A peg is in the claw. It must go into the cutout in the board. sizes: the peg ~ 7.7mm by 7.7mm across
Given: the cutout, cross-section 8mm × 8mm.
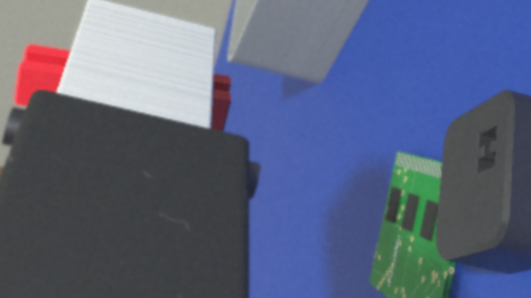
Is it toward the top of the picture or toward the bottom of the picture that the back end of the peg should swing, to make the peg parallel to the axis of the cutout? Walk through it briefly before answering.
Leading end at (227, 105)
30 mm back along its center line: (61, 79)
If it were straight, that would be at (64, 66)
The difference has a component of 14.0 px toward the bottom of the picture
At about 5.72 px/mm, that's 14.0 / 5.72 = 2.4 mm
Its back end leans asin(2.4 / 30) = 5° that way, so its leading end points toward the top of the picture
=> Up

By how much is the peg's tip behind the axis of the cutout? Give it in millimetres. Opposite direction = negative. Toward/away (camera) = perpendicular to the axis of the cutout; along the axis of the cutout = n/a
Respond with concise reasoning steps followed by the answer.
Leading end at (227, 105), cutout at (485, 148)
Gap along the axis ≈ 51.8 mm
Pushed straight in, it lands at (484, 167)
Its miss has a component of 2.4 px toward the viewer
Scale that way ≈ 2.17 px/mm
Offset = 2.4 / 2.17 = 1.1 mm
=> -1.1

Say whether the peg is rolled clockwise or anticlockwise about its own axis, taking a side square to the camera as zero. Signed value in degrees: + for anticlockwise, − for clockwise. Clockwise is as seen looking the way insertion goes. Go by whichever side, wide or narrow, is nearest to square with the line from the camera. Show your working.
Across its leading end, its midline runs from (223, 119) to (231, 90)
Square to the camera, that would run from (224, 123) to (230, 87)
So it's rolled about 35° clockwise
=> -35

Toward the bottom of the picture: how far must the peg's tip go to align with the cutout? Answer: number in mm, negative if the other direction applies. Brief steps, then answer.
Leading end at (227, 105), cutout at (485, 148)
Gap along the axis ≈ 51.8 mm
Pushed straight in, it lands at (484, 167)
Its miss has a component of 17.9 px toward the bottom of the picture
Scale that way ≈ 5.19 px/mm
Offset = 17.9 / 5.19 = 3.4 mm
=> -3.4

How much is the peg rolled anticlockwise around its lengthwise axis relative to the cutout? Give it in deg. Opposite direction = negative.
38

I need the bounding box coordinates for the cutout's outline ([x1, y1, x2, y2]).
[475, 125, 495, 172]

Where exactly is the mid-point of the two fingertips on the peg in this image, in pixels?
(135, 76)

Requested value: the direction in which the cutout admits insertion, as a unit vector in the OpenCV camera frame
[0.95, 0.26, 0.19]

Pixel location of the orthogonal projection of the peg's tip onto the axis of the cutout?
(231, 86)
